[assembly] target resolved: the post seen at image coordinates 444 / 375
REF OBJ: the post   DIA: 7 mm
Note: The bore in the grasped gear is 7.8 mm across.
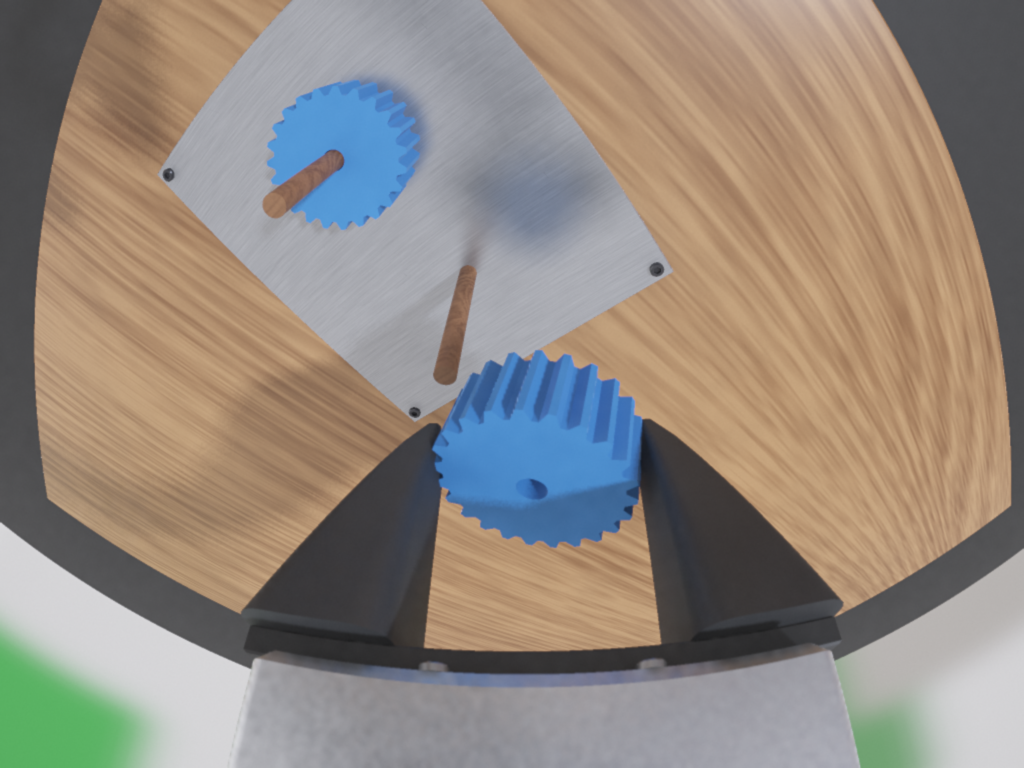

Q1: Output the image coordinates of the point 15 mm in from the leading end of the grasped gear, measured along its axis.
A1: x=536, y=470

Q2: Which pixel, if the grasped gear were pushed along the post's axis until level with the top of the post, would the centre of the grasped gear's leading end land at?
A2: x=546, y=387

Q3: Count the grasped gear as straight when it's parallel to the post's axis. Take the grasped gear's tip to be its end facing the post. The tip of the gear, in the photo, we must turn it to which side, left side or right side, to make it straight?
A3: left

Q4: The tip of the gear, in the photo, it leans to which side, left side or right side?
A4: right

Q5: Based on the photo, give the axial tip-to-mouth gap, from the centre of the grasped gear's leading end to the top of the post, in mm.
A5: 16.6

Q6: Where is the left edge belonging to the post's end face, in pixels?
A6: x=433, y=374

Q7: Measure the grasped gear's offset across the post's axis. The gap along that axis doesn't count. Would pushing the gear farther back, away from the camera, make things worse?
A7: Yes

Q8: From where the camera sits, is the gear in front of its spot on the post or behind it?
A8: behind

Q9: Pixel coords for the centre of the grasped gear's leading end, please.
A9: x=548, y=428
